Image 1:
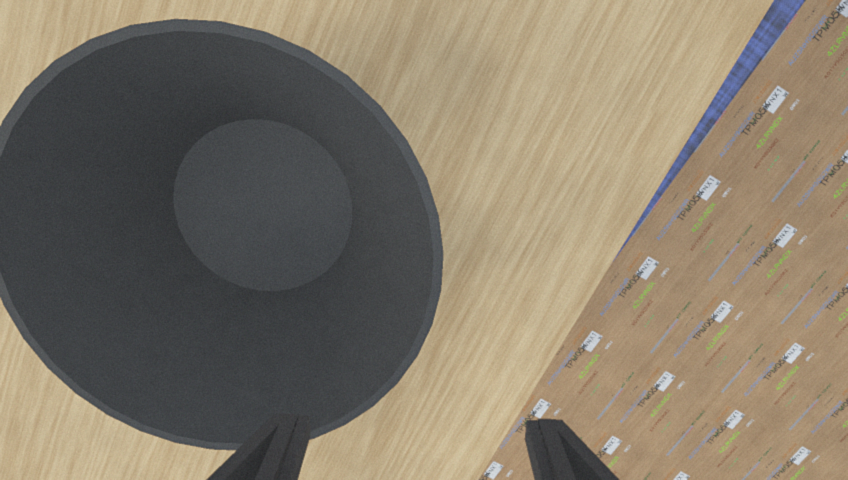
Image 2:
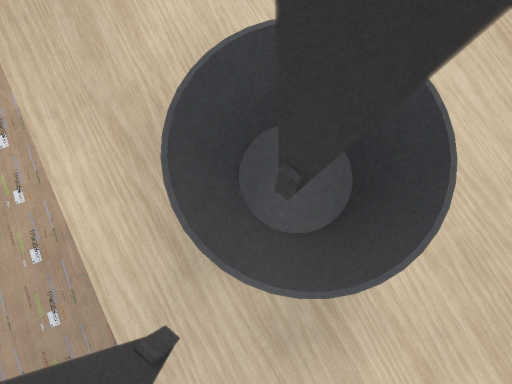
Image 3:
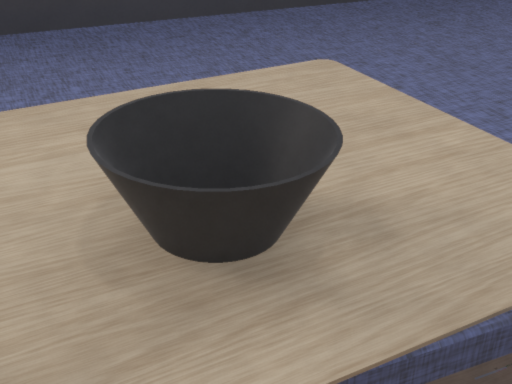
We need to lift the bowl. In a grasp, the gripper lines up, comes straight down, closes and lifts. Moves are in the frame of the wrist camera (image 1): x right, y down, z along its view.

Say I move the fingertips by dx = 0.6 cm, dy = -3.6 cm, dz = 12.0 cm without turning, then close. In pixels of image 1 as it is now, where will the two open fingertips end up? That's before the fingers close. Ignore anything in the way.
(387, 229) and (486, 231)

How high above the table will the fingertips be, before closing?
5.0 cm

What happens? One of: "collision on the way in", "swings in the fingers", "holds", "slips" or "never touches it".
swings in the fingers

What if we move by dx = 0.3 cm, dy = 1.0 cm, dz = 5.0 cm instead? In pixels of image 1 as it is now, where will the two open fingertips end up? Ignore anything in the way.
(359, 404) and (504, 407)

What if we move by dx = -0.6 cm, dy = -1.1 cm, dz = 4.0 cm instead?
(318, 325) and (472, 328)

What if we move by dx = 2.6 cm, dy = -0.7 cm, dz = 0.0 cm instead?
(460, 382) and (675, 386)

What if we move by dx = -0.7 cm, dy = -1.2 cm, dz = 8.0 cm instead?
(338, 303) and (459, 305)

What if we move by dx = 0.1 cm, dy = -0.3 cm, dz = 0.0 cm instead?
(315, 407) and (529, 411)
